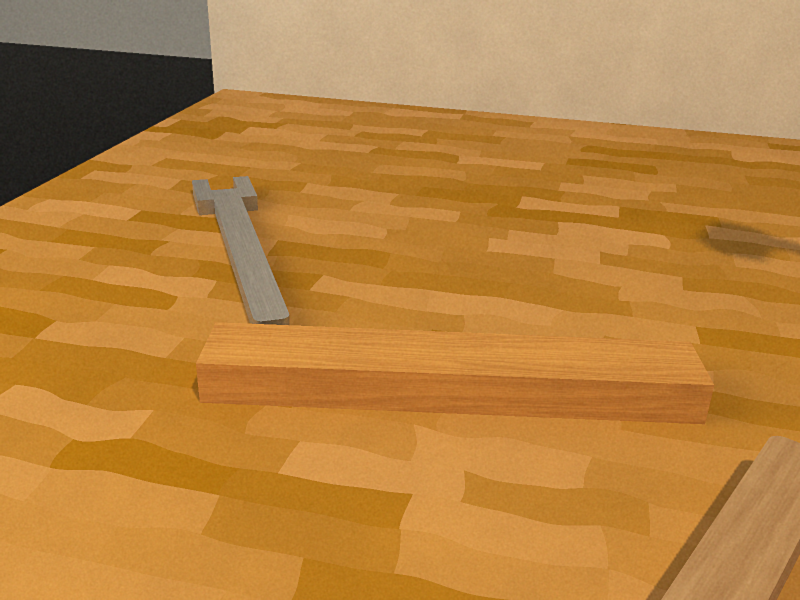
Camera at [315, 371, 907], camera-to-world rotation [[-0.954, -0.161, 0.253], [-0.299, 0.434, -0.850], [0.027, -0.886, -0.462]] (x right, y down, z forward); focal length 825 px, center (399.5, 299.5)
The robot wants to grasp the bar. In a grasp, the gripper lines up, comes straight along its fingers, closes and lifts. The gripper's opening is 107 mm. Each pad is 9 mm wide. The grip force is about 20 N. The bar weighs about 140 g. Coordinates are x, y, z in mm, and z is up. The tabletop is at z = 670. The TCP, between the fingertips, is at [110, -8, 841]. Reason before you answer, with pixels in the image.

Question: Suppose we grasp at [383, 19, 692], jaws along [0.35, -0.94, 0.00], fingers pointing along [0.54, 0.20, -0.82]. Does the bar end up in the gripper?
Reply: Open fingertips: [455, 303] and [482, 415]
Their height above the table: 22 mm
Way in: clear.
The fingers overlap it by 4 mm from their tips.
Width at the pads: 41 mm
Once gripped, the pads press on it about 5° from head-on.
Weight: about 140 g
Center of mass: [451, 371]
The pads can hold that.
Answer: Yes.
